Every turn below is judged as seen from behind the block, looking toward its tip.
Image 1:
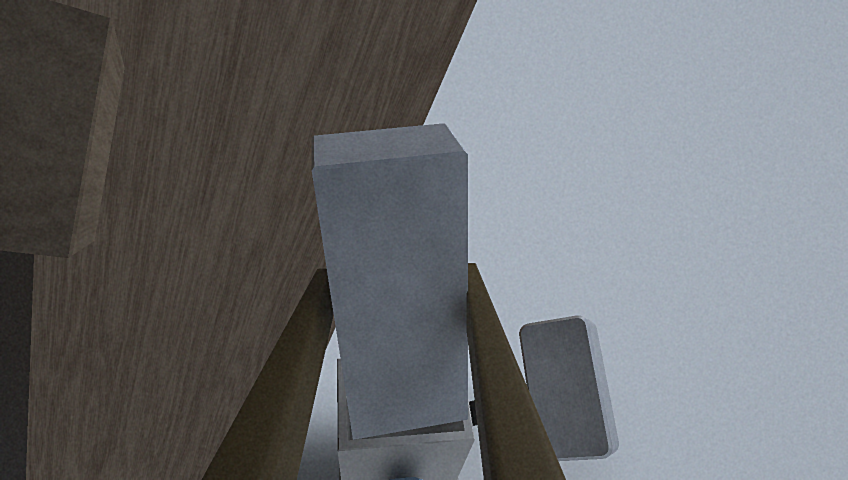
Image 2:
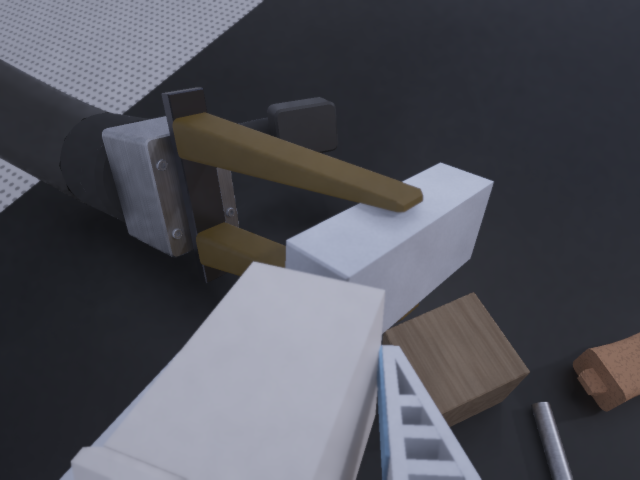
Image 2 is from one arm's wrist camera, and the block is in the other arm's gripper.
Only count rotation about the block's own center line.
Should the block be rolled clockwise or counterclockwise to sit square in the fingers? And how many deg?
10° clockwise
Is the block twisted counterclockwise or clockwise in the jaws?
Counterclockwise
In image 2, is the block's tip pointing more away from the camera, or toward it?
Toward
